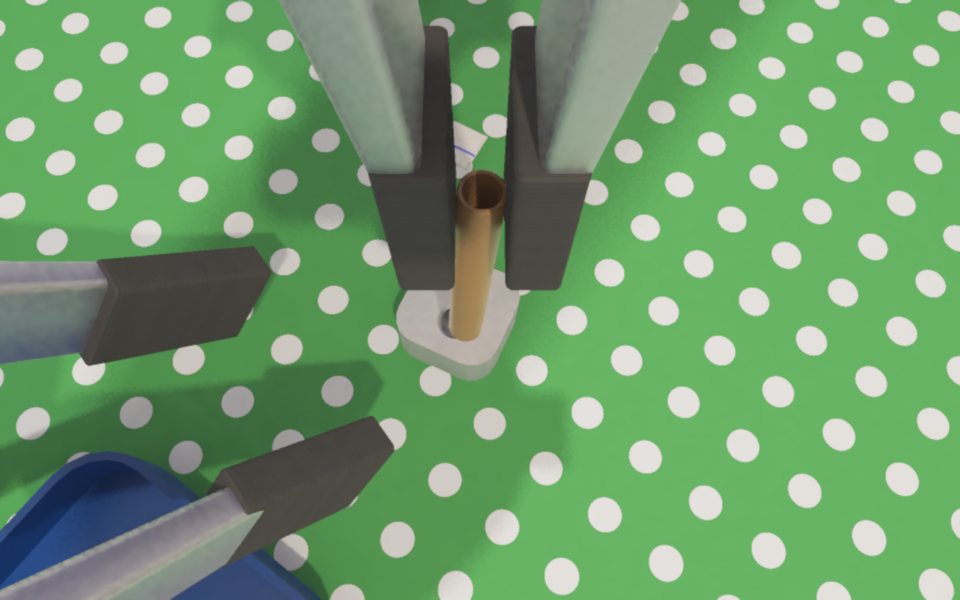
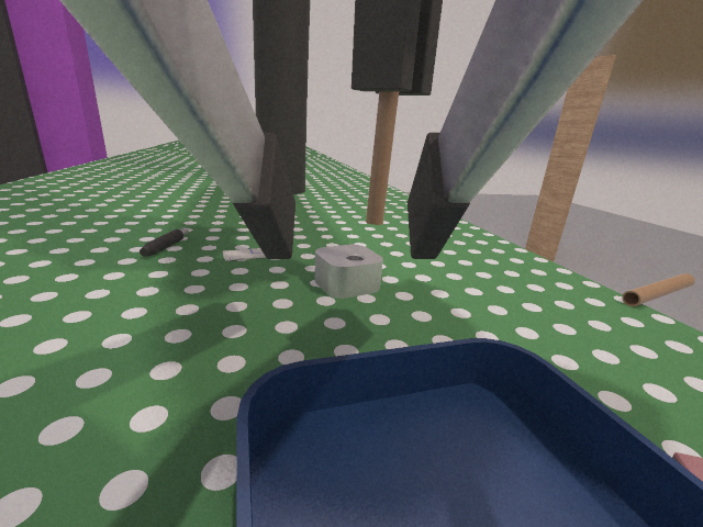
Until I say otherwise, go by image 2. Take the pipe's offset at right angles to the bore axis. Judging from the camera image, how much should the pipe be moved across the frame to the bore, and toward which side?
9 mm toward the left
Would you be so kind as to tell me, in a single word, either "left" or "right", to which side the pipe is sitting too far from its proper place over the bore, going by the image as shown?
right
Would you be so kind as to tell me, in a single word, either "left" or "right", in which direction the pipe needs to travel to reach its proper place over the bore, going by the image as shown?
left
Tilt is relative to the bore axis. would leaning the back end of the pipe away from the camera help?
no
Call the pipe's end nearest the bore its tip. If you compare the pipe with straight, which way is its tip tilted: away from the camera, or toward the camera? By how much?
Toward the camera, 2 degrees
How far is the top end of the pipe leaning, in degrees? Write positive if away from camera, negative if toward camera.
+2°
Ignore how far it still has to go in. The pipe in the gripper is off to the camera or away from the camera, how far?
To the camera, 2 mm.
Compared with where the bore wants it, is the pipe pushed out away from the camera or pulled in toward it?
Pulled in
